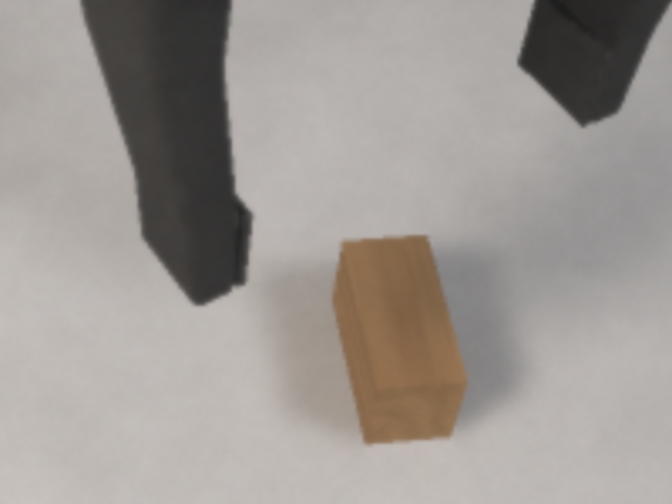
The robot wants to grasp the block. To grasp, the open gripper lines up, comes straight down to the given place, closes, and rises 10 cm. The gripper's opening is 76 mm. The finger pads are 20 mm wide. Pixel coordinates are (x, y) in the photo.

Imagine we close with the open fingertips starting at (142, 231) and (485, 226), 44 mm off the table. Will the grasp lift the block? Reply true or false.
false
